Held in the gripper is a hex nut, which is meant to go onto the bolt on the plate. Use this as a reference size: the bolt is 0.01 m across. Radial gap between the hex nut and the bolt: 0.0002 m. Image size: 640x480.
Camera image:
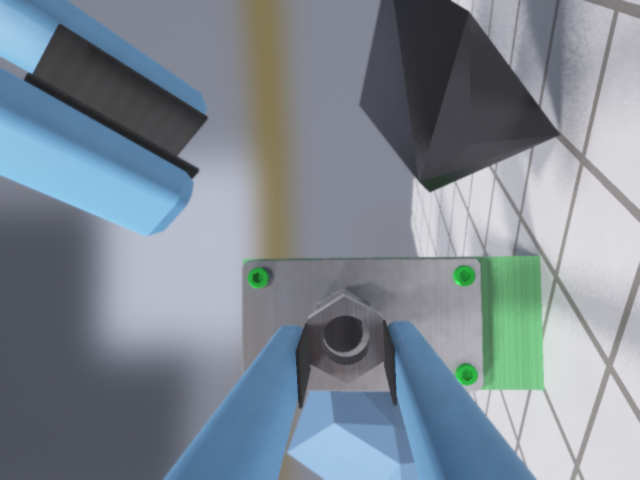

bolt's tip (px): (342,333)
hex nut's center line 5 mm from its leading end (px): (345,337)
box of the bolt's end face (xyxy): [323, 313, 362, 352]
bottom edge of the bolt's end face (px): (342,352)
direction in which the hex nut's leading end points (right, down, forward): [0.05, 0.01, 1.00]
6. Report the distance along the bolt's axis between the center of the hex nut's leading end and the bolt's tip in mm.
Unclear when looking along the axis: about 0 to 10 mm. A look from the side would settle it.
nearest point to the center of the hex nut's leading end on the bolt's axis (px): (342,337)
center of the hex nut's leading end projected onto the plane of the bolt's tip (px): (345,329)
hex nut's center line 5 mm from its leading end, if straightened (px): (345,336)
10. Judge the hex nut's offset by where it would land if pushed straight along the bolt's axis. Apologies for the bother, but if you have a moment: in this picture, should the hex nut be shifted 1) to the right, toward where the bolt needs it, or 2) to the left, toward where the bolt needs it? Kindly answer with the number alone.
2
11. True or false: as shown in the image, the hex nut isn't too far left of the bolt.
True
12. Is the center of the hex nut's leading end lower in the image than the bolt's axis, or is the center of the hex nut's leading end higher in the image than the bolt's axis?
higher
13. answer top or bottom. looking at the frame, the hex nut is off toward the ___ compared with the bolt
top
